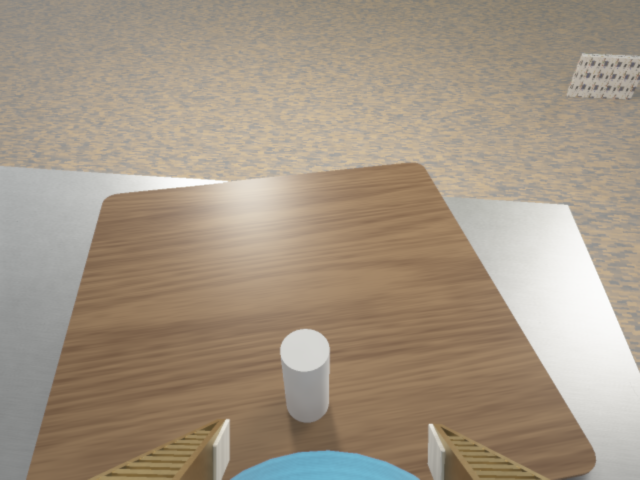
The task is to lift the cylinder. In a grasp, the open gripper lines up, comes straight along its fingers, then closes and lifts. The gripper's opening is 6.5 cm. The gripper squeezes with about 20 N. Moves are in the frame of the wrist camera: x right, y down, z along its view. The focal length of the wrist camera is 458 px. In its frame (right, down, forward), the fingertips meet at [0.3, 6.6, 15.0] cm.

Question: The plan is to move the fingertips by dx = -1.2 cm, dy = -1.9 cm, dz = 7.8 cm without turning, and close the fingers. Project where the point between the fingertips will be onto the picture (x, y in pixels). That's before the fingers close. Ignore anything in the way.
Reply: [301, 334]

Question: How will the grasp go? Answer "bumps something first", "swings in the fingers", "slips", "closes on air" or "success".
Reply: success
